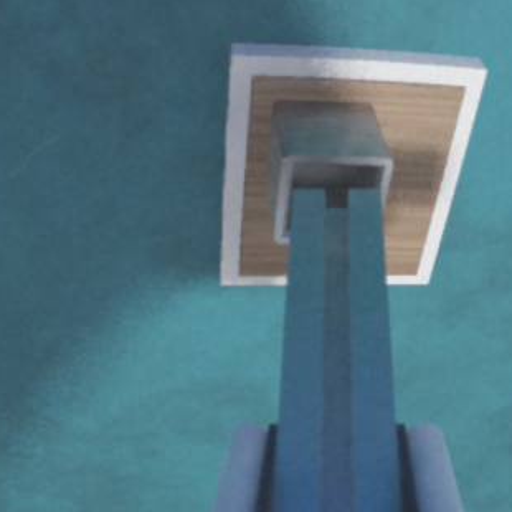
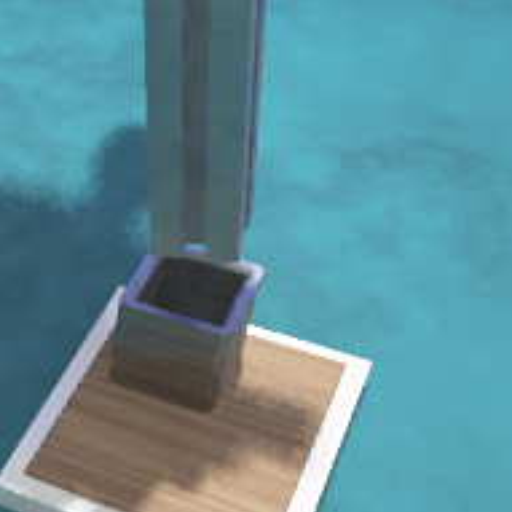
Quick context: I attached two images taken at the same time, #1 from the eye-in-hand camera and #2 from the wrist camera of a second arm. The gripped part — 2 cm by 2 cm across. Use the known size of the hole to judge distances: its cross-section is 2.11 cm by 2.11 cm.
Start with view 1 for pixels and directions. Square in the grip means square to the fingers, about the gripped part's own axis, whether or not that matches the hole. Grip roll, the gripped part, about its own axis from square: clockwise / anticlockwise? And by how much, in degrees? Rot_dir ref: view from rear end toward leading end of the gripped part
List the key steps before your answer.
Across its leading end, its midline runs from (294, 222) to (379, 222)
Square in the fingers, that would run from (294, 222) to (379, 222)
So it's rolled about 0°
Final answer: 0°
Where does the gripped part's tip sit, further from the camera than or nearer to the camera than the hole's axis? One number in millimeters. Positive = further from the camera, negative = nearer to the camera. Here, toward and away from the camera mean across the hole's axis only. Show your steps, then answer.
View 1: leading end at (336, 222), hole at (332, 202)
View 2: leading end at (201, 233), hole at (192, 284)
Let g be the gap along the axis, d the offset away from view 1's camera, and s the offset to the right in view 1
s ≈ 0.0 mm
In view 1 it looks 5.0 mm out along the axis: 0.62 g + 0.78 d = 5.0
In view 2 it looks 12.1 mm out along the axis: 0.77 g - 0.63 d + 0.06 s = 12.1
Solving: g = 12.7 mm, d = -3.7 mm
Final answer: -3.7
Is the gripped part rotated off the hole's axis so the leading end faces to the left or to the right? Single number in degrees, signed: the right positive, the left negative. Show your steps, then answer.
Leading end at (336, 222)
50 mm back along its center line: (336, 393)
If it were straight, that would be at (374, 388)
The difference has a component of 37.9 px to the left
At about 5.26 px/mm, that's 37.9 / 5.26 = 7.2 mm
Its rear end leans asin(7.2 / 50) = 8° that way, so its leading end points to the right
Final answer: 8
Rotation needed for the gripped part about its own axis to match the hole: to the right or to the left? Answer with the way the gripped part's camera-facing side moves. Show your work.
Across its leading end, its midline runs from (294, 222) to (379, 222)
Matched to the hole, that would run from (294, 218) to (378, 227)
So it's rolled about 8° to the left
Final answer: right
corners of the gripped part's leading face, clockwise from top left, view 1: (292, 189), (381, 189), (377, 254), (296, 254)
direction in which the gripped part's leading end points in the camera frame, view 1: [0.00, -0.73, 0.68]
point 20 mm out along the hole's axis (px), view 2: (206, 216)
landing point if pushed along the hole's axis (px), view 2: (192, 274)
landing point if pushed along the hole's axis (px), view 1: (329, 190)
